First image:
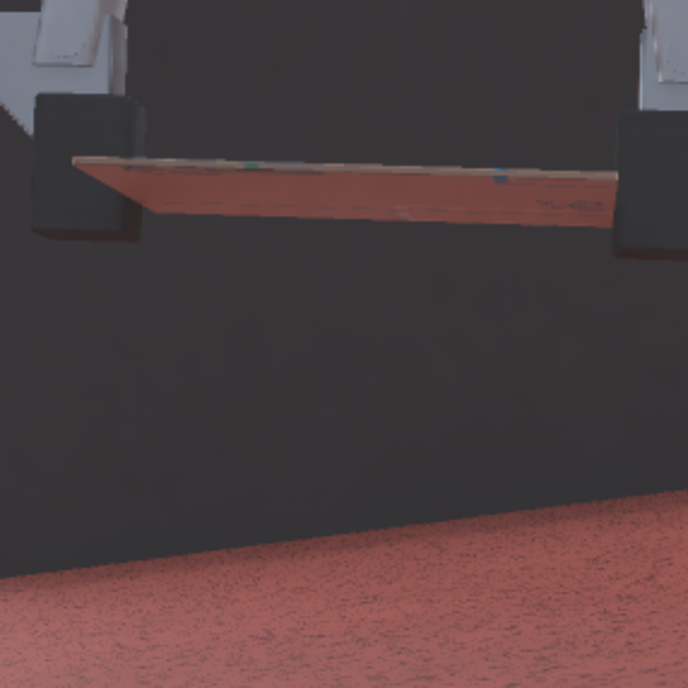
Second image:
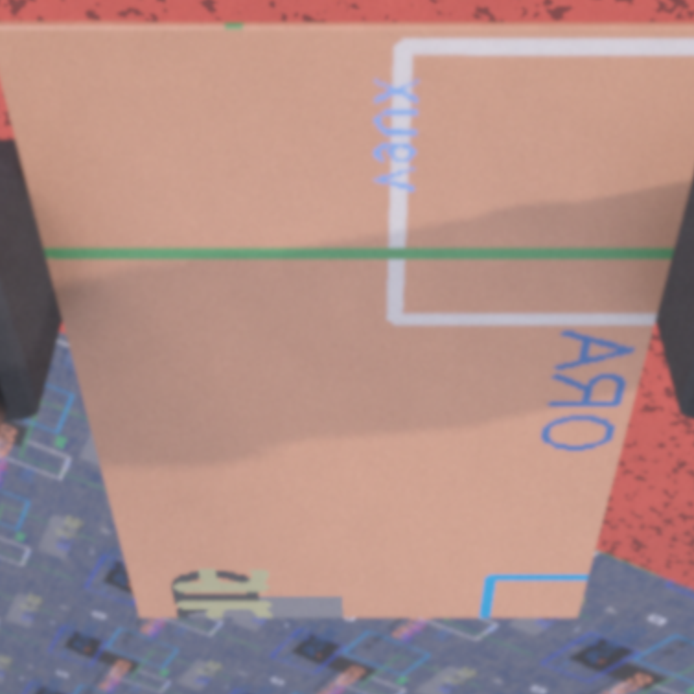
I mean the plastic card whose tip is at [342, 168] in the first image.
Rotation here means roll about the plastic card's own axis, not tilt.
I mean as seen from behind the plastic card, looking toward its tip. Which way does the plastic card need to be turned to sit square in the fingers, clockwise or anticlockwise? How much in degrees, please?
0°
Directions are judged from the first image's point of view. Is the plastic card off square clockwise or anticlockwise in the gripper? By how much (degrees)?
0°
